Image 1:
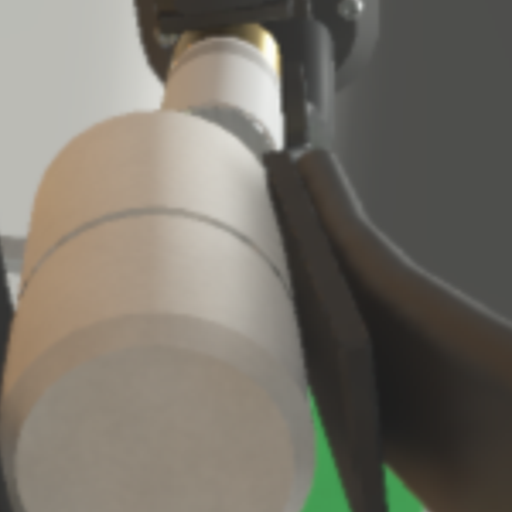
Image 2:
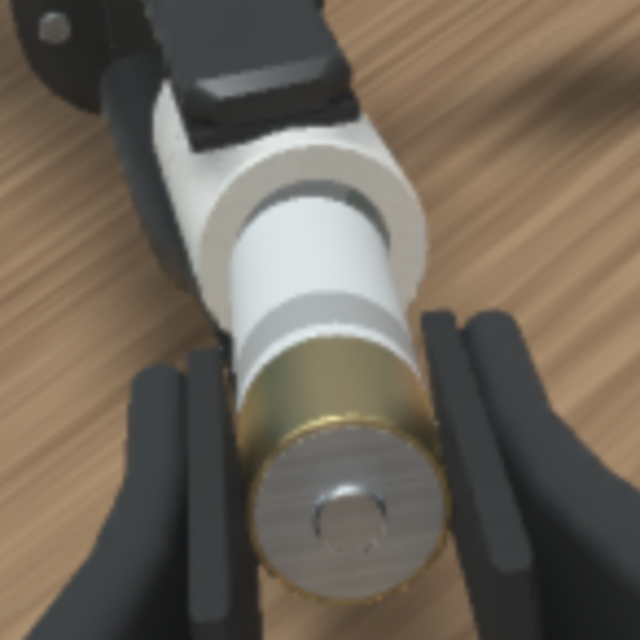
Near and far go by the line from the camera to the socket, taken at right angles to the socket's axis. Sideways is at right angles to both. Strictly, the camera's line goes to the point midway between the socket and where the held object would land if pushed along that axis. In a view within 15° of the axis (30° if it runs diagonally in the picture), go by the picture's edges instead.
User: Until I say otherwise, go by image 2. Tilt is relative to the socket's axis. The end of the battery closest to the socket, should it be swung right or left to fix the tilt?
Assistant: It should be swung left.
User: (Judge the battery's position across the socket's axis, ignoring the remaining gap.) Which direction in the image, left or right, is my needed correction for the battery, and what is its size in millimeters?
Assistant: Right, 1.0 mm
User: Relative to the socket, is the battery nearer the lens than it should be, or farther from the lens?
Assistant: Nearer
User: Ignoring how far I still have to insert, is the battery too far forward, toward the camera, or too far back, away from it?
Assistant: It's too far forward.
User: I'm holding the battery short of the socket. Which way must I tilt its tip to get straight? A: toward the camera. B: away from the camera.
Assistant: A
